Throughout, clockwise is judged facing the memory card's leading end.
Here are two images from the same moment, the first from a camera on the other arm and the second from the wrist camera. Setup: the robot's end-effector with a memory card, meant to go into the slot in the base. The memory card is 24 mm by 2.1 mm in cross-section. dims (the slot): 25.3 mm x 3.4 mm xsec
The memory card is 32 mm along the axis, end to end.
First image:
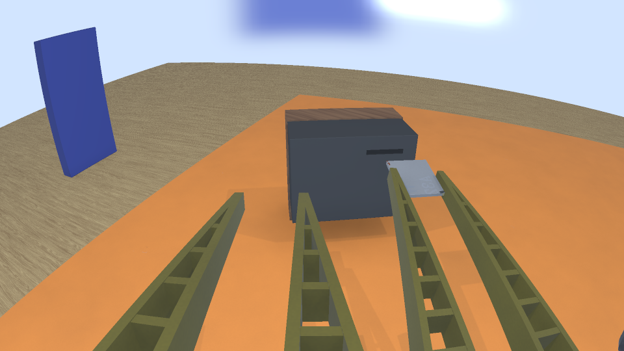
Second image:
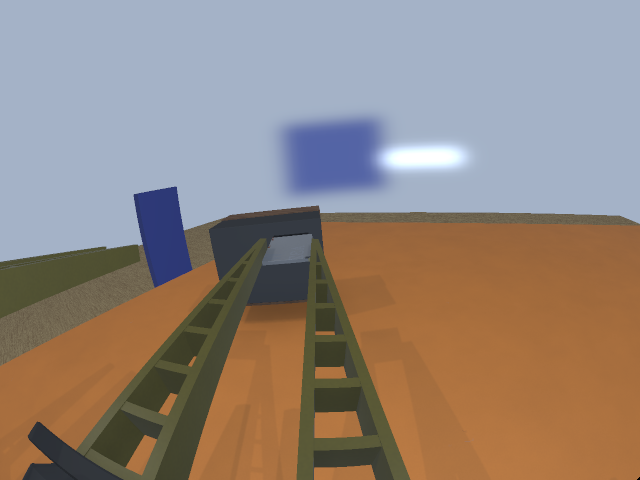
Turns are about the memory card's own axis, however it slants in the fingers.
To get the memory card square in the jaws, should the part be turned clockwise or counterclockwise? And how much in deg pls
Counterclockwise, 6 degrees
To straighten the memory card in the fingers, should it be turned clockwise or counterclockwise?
Counterclockwise
